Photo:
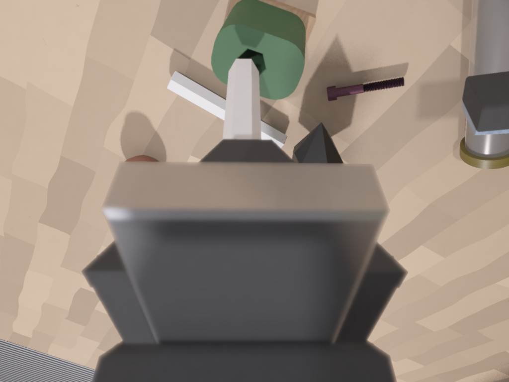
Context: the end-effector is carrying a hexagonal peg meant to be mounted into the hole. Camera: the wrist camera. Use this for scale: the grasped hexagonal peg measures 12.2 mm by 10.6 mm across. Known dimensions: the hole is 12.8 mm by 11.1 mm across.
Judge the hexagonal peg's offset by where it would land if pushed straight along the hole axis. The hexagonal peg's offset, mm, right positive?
-2 mm
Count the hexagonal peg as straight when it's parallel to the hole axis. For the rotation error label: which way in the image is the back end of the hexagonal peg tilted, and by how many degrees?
Right, 7.8°
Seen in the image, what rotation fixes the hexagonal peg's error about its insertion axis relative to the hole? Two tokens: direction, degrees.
clockwise 15.2
